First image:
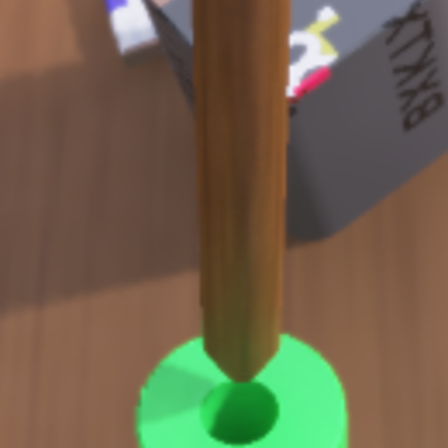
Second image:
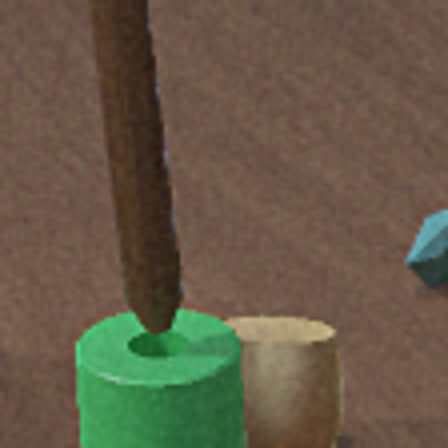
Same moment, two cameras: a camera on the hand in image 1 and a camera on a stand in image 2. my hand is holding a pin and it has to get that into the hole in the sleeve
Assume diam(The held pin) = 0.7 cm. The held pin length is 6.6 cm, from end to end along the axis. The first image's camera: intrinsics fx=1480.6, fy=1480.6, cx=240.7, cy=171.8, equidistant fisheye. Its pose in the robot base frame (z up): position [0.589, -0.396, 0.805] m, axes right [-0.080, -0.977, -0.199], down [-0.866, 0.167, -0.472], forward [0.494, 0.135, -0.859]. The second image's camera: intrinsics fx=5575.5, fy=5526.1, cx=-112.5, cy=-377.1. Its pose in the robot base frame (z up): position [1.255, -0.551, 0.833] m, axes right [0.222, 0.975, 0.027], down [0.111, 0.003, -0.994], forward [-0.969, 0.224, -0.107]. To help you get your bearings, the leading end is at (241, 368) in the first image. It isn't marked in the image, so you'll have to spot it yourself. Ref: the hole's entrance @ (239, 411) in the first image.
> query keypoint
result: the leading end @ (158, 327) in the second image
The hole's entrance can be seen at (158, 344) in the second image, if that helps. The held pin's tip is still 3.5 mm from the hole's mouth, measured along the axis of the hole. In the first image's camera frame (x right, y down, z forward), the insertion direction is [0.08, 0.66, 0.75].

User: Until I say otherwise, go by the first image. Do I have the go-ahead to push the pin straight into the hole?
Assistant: No. Swing the pin's rear end 5° to the left and 2° nearer to the camera, pivoting on its leading end. Move the pin 0.7 mm to the left and 2.4 mm nearer to the camera. Then push it straight in.
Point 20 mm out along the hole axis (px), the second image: (151, 191)
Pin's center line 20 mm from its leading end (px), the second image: (139, 179)
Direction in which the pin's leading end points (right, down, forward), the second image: [0.13, 0.91, 0.39]
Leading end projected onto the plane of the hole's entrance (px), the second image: (159, 354)
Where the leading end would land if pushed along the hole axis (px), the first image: (244, 389)
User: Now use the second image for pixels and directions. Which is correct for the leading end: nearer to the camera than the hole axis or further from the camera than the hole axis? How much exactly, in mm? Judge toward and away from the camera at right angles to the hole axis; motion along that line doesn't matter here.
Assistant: Nearer, 2.5 mm
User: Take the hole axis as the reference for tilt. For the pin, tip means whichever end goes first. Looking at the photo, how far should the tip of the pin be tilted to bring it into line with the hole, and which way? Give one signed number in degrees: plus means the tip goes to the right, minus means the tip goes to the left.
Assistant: -4°
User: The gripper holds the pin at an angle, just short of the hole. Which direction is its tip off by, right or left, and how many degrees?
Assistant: Right, 4 degrees
